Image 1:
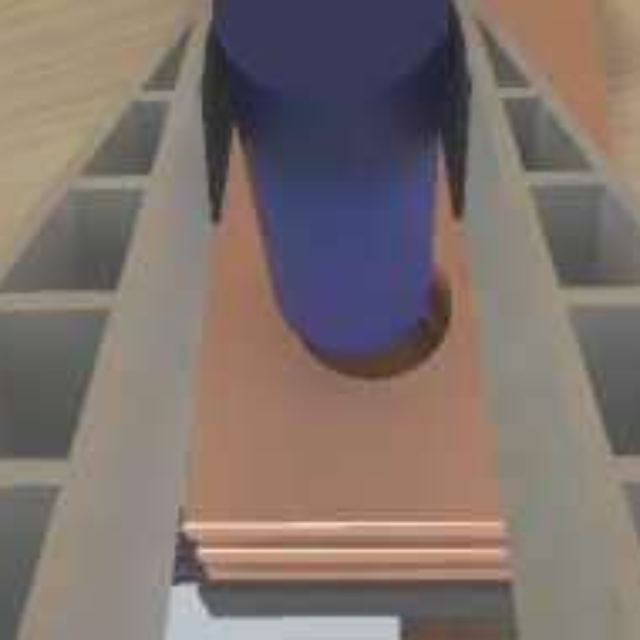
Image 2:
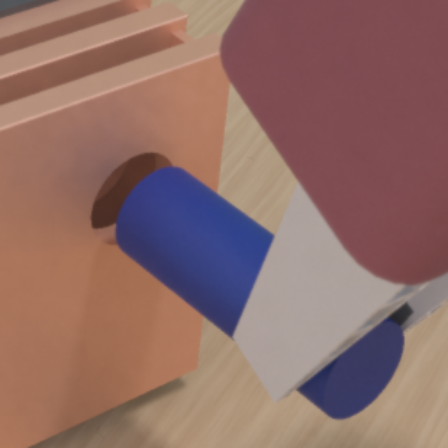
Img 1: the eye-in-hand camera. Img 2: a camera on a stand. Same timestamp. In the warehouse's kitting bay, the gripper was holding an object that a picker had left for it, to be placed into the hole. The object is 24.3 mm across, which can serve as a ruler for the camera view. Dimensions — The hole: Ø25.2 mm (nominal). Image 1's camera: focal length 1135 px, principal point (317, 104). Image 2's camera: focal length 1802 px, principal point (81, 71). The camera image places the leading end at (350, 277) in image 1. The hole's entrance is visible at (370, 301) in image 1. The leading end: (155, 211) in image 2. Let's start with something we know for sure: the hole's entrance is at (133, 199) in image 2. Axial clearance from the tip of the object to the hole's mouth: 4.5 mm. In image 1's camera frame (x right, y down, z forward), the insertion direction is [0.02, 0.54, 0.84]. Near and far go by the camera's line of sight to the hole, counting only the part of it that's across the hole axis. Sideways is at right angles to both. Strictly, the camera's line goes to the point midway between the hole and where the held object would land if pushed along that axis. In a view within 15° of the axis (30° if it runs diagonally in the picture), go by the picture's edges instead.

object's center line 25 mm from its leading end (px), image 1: (345, 200)
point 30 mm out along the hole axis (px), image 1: (375, 212)
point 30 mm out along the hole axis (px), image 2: (214, 265)
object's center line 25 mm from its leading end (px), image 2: (226, 265)
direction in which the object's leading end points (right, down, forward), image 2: [-0.62, -0.44, 0.65]
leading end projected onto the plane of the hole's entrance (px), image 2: (143, 202)
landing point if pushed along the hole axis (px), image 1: (350, 289)
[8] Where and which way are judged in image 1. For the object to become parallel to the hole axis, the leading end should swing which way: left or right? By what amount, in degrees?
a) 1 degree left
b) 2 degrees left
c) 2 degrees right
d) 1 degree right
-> b
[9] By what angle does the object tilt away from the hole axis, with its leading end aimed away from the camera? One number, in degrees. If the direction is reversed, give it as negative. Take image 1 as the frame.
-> 0
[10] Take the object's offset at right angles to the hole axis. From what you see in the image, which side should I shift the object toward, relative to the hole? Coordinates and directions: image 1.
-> The right
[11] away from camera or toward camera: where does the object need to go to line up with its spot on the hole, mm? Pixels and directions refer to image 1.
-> toward camera, 2 mm
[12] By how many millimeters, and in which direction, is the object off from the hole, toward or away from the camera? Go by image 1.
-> 2 mm away from the camera
